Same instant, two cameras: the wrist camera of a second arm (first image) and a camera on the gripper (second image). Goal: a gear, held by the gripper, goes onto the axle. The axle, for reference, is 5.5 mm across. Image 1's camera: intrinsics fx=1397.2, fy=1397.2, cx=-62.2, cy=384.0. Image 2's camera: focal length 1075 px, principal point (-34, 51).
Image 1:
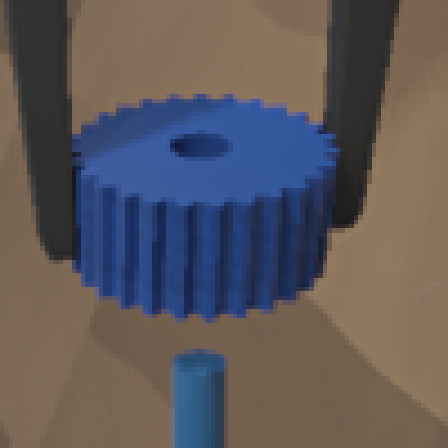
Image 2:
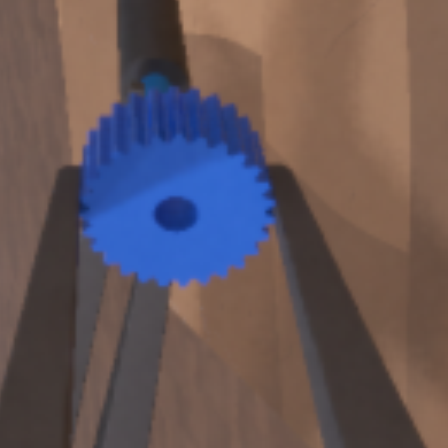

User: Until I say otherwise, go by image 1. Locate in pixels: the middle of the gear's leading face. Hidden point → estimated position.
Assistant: (196, 255)
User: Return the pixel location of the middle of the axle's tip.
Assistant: (199, 362)
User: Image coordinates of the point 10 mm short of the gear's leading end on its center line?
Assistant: (199, 165)
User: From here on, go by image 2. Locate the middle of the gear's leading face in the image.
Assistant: (171, 161)
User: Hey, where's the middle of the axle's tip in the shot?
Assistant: (161, 165)
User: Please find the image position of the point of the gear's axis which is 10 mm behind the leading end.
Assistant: (175, 204)
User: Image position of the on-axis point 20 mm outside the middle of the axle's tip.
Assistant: (167, 238)
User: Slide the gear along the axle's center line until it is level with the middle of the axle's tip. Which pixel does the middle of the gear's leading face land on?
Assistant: (168, 131)
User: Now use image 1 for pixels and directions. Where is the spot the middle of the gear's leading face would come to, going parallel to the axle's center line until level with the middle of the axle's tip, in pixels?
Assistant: (195, 336)
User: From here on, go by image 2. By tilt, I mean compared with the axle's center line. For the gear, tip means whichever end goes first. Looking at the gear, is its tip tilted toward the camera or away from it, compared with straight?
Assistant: toward
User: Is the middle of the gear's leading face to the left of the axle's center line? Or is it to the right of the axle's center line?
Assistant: right
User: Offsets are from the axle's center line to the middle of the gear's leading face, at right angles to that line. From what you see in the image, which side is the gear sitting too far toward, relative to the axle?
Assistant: The right
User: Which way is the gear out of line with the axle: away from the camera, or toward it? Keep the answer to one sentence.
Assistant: It is out of line toward the camera.
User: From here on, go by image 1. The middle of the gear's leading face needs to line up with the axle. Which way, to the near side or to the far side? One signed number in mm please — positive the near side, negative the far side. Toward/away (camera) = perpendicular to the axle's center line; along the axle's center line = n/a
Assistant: 6
